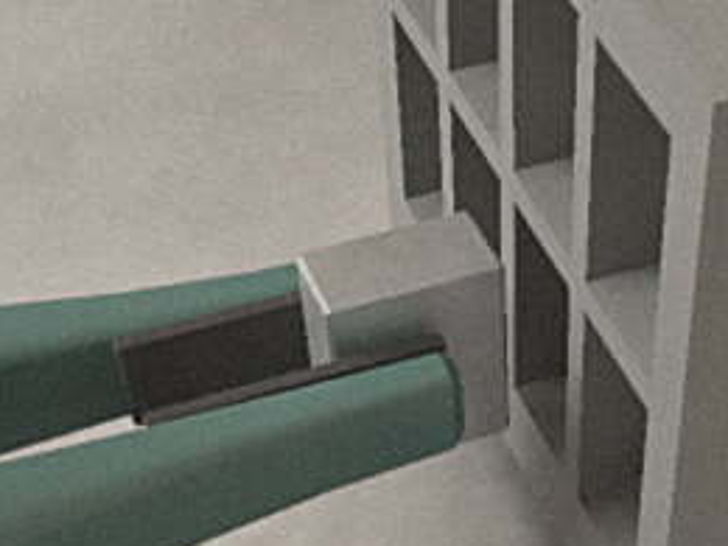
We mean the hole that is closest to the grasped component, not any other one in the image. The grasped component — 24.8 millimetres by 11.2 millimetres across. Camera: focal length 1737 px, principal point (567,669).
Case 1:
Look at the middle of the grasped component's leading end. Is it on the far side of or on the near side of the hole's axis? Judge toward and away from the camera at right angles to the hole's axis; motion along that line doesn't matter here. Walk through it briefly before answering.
Leading end at (491,323), hole at (539,342)
Gap along the axis ≈ 6.4 mm
Pushed straight in, it lands at (540,309)
Its miss has a component of 9.4 px to the near side
Scale that way ≈ 2.44 px/mm
Offset = 9.4 / 2.44 = 3.9 mm
Answer: near side
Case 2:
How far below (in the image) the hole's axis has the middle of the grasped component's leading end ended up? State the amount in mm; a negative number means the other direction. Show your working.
Leading end at (491,323), hole at (539,342)
Gap along the axis ≈ 6.4 mm
Pushed straight in, it lands at (540,309)
Its miss has a component of 31.1 px toward the top of the picture
Scale that way ≈ 8.41 px/mm
Offset = 31.1 / 8.41 = 3.7 mm
Answer: -3.7
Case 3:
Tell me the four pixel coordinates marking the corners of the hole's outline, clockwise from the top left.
(513,199), (570,288), (564,475), (513,387)
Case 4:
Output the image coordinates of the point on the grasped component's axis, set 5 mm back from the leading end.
(451,333)
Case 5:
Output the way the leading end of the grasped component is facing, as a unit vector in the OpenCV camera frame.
[0.92, -0.31, 0.25]
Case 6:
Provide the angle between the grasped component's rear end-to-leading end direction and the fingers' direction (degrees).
0
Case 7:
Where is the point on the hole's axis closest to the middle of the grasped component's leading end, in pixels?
(491,355)
